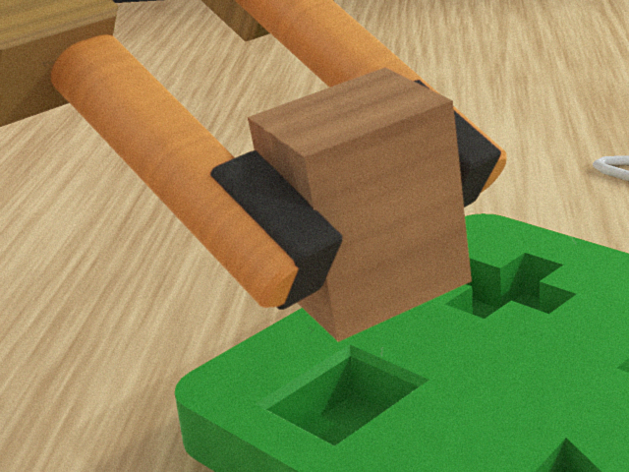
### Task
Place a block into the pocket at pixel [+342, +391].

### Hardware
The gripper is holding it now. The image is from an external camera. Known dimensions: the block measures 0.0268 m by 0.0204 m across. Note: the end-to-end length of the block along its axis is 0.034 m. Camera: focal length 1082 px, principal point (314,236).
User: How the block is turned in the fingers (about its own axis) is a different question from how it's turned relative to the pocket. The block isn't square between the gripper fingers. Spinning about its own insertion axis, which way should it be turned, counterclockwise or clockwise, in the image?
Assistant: counterclockwise
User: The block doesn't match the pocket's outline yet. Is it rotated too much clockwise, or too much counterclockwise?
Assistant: It's rotated too much clockwise.
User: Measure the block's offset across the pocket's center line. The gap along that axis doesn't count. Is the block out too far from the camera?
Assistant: No
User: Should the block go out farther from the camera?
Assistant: Yes
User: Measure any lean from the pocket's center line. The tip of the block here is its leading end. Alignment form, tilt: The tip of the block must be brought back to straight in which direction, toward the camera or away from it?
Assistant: The tip must be brought back 4° toward the camera.
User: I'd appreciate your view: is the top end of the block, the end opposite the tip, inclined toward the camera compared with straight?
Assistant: Yes
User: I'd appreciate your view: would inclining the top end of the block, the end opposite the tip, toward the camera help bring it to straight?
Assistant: No
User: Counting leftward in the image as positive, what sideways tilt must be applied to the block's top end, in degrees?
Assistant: -4°
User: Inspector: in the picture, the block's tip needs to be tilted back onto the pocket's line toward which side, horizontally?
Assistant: Left
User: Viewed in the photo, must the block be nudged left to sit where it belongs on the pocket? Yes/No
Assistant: Yes
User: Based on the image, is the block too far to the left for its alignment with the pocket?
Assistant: No
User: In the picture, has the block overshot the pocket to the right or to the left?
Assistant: It has overshot to the right.
